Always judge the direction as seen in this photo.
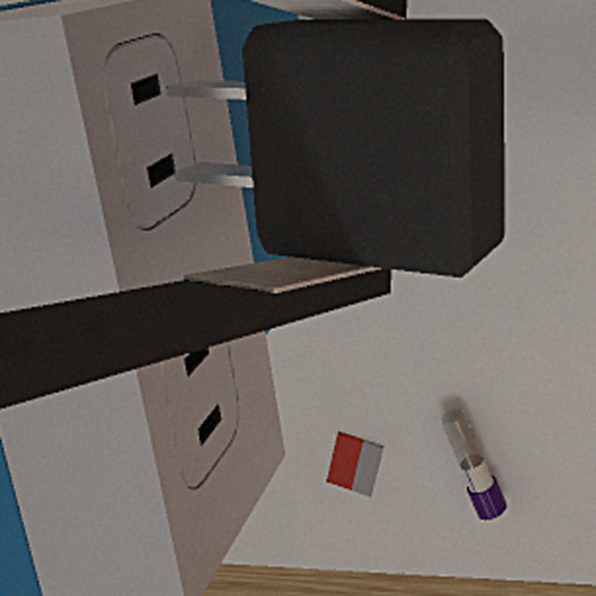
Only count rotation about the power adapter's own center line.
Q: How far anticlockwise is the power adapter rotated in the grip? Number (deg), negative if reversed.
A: 13

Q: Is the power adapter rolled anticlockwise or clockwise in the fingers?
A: anticlockwise
